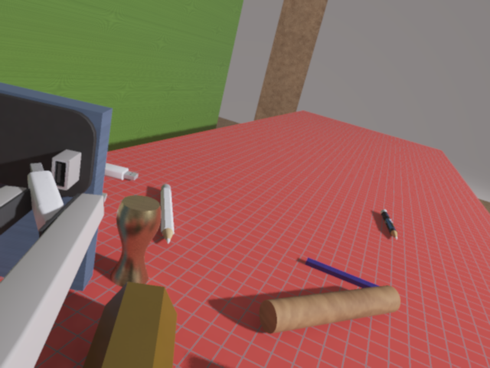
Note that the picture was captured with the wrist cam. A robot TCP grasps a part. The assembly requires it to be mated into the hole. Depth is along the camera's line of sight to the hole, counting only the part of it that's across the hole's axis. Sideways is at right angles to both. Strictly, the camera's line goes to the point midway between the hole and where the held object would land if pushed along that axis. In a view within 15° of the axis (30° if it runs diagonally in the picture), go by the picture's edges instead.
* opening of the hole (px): [59, 174]
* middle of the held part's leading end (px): [36, 174]
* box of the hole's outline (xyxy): [53, 160, 66, 187]
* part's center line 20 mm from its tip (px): [43, 196]
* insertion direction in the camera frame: [-0.02, -0.35, 0.94]
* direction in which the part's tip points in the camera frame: [-0.52, -0.49, 0.70]
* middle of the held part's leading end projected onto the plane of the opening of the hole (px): [45, 169]
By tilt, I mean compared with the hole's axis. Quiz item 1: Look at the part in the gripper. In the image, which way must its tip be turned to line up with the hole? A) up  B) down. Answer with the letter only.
B
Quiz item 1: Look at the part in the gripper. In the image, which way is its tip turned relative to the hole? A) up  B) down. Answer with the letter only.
A
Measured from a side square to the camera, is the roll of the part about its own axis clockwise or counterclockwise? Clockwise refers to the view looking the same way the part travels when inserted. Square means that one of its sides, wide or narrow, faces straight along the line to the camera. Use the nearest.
clockwise
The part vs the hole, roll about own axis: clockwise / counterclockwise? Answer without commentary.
counterclockwise
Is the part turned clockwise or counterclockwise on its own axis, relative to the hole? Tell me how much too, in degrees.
7 degrees counterclockwise
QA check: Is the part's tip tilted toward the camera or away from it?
The tip is tilted 20° away from the camera.
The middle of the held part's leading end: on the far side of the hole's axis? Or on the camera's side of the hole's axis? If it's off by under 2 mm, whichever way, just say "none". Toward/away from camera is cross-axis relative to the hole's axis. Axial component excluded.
far side
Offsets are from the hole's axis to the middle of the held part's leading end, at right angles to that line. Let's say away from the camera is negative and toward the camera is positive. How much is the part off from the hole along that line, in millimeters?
-4.2 mm
